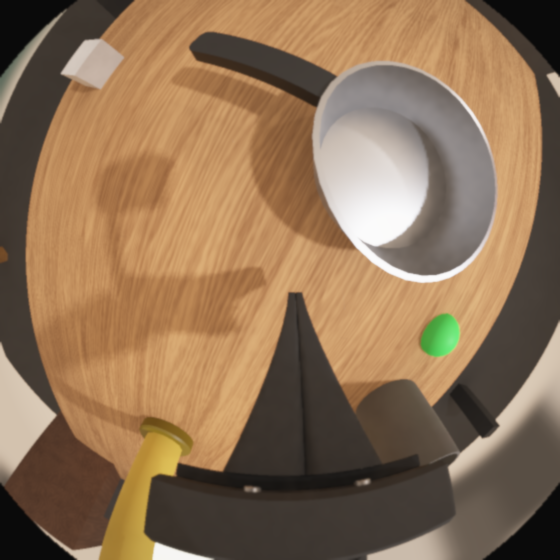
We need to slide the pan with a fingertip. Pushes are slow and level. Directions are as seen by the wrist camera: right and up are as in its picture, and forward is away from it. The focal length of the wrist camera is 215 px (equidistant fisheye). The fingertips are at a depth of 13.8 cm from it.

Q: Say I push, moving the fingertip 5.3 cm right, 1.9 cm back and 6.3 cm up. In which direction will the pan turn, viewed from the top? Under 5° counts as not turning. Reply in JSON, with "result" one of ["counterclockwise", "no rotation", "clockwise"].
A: {"result": "no rotation"}

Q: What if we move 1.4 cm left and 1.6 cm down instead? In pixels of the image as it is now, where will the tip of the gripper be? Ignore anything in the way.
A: [272, 322]
